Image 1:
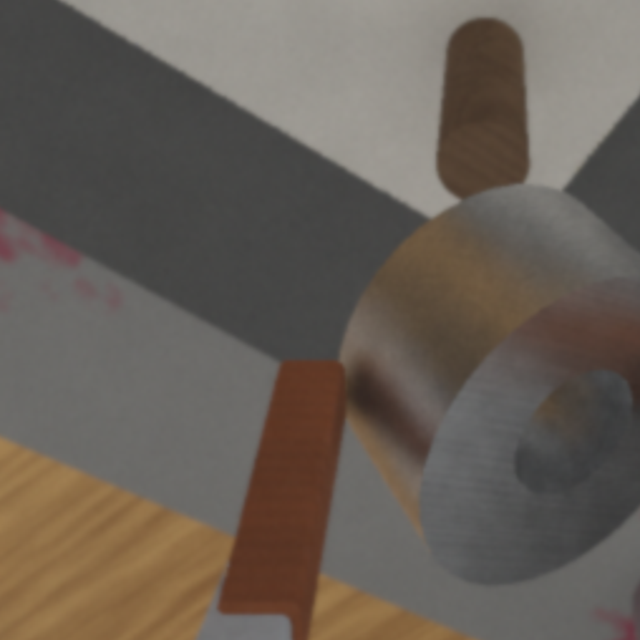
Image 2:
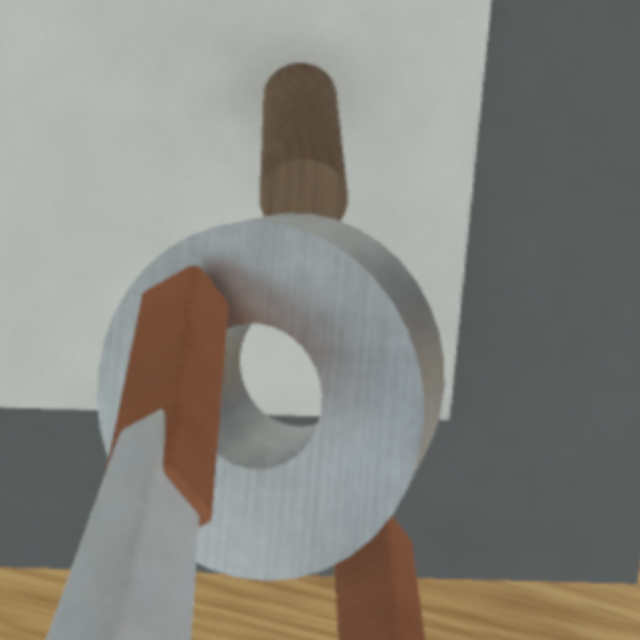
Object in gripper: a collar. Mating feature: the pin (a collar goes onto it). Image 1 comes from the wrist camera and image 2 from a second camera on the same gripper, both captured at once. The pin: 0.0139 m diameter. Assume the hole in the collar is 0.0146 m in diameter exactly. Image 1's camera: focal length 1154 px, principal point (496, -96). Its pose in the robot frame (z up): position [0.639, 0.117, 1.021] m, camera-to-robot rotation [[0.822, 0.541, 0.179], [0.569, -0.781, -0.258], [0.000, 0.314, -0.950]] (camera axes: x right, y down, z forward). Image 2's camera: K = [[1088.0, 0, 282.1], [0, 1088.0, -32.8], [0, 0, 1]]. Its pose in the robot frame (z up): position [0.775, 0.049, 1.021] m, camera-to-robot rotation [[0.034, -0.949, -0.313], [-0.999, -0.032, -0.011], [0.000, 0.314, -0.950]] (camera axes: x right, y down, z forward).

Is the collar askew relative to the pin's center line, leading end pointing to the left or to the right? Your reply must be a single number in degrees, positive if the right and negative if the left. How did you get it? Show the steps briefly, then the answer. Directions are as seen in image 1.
Leading end at (480, 323)
10 mm back along its center line: (527, 377)
If it were straight, that would be at (479, 385)
The difference has a component of 48.5 px to the right
At about 9.27 px/mm, that's 48.5 / 9.27 = 5.2 mm
Its back end leans asin(5.2 / 10) = 31° that way, so its leading end points to the left
=> -31
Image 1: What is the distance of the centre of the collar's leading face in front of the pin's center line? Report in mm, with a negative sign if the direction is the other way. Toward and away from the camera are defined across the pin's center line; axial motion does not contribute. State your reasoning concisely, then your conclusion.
Image 1: leading end at (480, 323), pin at (482, 164)
Image 2: leading end at (297, 363), pin at (303, 199)
Let g be the gap along the axis, d the offset away from image 1's camera, and s the offset to the right in image 1
s ≈ 0.1 mm
In image 1 it looks 18.0 mm out along the axis: 0.51 g + 0.86 d = 18.0
In image 2 it looks 19.6 mm out along the axis: 0.5 g - 0.42 d - 0.75 s = 19.6
Solving: g = 38.0 mm, d = -1.6 mm
=> 1.6
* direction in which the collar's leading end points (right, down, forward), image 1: [-0.52, -0.30, 0.80]
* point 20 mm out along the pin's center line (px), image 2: (306, 274)
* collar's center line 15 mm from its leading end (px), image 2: (264, 388)
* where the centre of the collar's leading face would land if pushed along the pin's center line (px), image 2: (294, 203)
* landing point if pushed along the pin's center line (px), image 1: (483, 154)
